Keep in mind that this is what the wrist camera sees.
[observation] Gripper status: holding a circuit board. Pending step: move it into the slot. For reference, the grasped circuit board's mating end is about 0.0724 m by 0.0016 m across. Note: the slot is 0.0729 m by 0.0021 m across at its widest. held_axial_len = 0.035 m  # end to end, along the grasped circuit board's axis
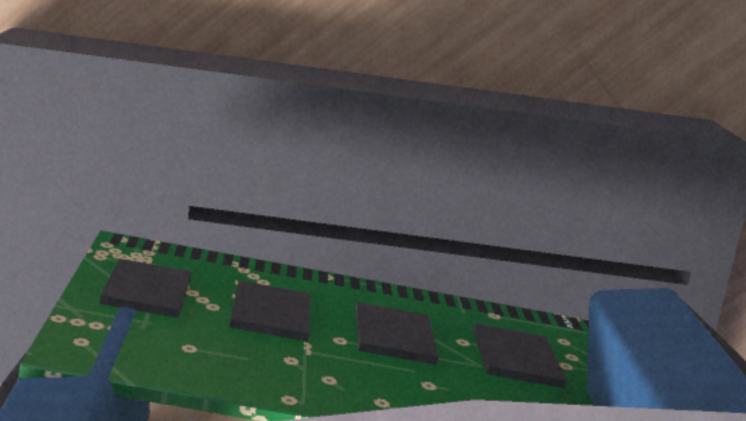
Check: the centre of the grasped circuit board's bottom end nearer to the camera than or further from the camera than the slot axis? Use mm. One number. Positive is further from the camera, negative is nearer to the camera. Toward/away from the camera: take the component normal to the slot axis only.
-3.5

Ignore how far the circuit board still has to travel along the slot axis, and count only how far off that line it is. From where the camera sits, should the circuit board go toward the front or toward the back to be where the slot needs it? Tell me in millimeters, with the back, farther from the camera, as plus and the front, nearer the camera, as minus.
+3.5 mm

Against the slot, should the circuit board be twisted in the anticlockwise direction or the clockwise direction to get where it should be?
anticlockwise

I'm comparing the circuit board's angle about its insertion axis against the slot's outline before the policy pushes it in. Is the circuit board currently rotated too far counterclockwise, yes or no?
No.

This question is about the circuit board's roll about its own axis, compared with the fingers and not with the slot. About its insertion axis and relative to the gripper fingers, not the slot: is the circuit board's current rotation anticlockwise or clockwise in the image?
clockwise

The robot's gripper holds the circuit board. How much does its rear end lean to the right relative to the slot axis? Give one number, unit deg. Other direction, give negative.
0

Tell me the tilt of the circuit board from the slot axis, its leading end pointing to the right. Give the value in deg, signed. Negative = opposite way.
0

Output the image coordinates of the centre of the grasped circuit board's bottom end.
(382, 287)

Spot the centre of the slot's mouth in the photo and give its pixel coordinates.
(439, 245)

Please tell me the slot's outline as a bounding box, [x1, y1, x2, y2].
[194, 206, 684, 284]

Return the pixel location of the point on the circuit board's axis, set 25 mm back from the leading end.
(397, 386)

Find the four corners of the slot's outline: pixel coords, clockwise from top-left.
(196, 206), (684, 270), (681, 284), (194, 220)

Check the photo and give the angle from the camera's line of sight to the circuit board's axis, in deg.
24°

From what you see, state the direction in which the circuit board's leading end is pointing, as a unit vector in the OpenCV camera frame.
[0.02, -0.24, 0.97]

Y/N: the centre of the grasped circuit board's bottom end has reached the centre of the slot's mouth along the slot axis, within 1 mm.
no

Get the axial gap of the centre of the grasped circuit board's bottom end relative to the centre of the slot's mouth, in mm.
18.2 mm

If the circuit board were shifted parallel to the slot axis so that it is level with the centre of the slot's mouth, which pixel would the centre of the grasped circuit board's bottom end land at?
(375, 236)

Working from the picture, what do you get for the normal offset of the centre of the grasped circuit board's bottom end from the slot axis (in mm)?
9.4 mm
